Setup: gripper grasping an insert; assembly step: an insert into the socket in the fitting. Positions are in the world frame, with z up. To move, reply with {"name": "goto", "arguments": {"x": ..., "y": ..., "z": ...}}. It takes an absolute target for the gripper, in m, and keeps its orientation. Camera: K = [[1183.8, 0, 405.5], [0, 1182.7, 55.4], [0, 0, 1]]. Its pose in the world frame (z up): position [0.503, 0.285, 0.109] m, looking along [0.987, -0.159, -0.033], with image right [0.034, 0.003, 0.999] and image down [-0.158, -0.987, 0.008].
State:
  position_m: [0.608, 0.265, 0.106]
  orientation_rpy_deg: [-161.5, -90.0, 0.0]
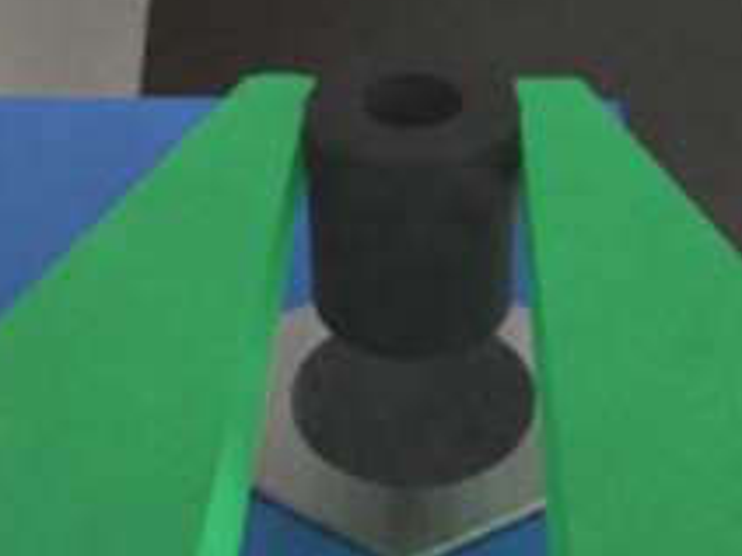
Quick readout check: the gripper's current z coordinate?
0.106 m
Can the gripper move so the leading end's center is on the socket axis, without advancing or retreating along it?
{"name": "goto", "arguments": {"x": 0.607, "y": 0.265, "z": 0.106}}
